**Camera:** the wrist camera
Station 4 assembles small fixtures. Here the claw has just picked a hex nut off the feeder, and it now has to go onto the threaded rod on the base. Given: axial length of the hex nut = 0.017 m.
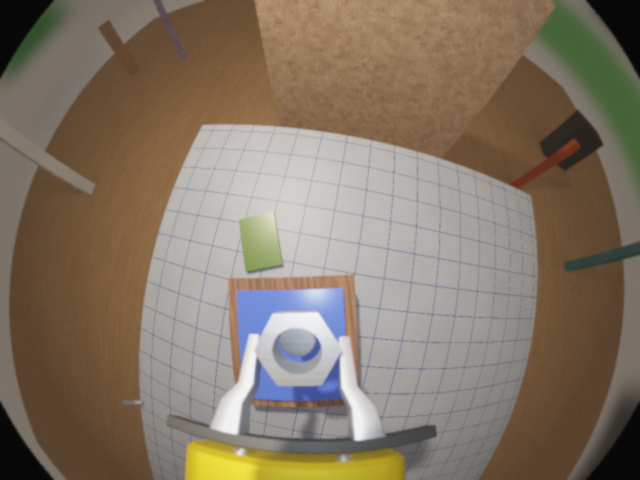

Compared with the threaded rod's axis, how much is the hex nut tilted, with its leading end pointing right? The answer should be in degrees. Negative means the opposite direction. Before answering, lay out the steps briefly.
Leading end at (299, 342)
10 mm back along its center line: (298, 347)
If it were straight, that would be at (298, 347)
The difference has a component of 0.2 px right
At about 2.28 px/mm, that's 0.2 / 2.28 = 0.1 mm
Its back end leans asin(0.1 / 10) = 1° that way, so its leading end points left
Final answer: -1

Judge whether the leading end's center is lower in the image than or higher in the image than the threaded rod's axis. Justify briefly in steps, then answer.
Leading end at (299, 342), threaded rod at (297, 340)
Gap along the axis ≈ 9.2 mm
Pushed straight on, it lands at (301, 338)
Its miss has a component of 1.7 px up in the image
Scale that way ≈ 1.81 px/mm
Offset = 1.7 / 1.81 = 0.9 mm
Final answer: higher

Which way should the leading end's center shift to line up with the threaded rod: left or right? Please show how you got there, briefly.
Leading end at (299, 342), threaded rod at (297, 340)
Gap along the axis ≈ 9.2 mm
Pushed straight on, it lands at (301, 338)
Its miss has a component of 4.0 px right
Scale that way ≈ 1.91 px/mm
Offset = 4.0 / 1.91 = 2.1 mm
Final answer: left

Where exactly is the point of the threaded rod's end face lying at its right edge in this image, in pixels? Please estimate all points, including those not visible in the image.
(314, 340)

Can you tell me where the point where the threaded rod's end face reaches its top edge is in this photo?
(297, 323)

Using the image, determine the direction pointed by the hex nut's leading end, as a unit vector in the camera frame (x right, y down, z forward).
[-0.02, 0.24, 0.97]

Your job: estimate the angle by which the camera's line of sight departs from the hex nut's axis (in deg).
13°

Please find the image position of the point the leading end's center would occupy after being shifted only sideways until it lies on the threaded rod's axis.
(295, 344)
